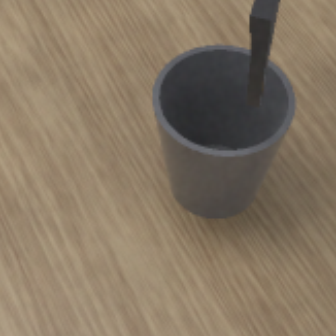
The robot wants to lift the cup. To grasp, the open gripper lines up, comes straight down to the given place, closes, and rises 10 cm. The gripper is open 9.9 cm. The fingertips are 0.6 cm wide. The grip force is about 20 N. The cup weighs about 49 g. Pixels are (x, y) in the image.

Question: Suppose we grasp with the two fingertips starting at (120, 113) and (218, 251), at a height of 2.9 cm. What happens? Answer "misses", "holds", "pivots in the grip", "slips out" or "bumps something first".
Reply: slips out
